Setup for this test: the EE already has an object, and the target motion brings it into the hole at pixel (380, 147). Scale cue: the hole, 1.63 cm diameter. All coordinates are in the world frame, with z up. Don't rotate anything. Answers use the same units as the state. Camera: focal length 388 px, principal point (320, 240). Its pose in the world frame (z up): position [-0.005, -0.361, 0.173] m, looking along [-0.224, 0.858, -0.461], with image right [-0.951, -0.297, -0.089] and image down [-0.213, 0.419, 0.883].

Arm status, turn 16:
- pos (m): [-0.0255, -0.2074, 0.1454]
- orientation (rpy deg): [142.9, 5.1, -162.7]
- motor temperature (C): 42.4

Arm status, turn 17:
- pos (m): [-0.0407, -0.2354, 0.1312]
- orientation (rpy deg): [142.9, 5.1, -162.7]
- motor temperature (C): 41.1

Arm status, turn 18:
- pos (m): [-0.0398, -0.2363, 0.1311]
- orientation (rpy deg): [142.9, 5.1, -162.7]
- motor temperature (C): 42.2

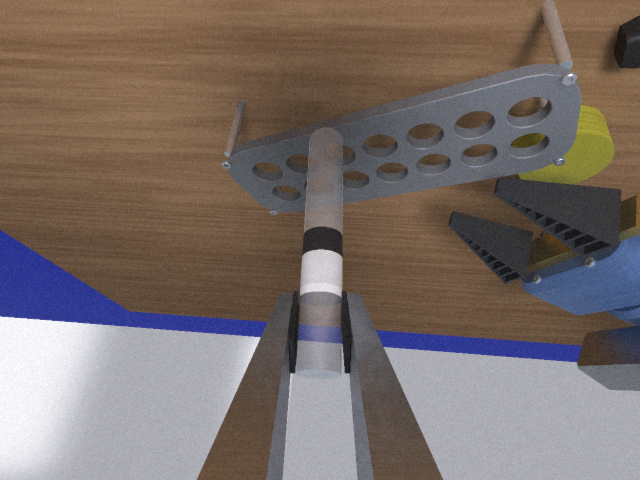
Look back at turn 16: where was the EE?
[-0.0255, -0.2074, 0.1454]
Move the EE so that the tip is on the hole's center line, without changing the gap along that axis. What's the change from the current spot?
[-0.0288, 0.0076, 0.0000]
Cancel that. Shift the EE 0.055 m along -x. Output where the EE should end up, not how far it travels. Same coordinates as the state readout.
[-0.0948, -0.2363, 0.1311]
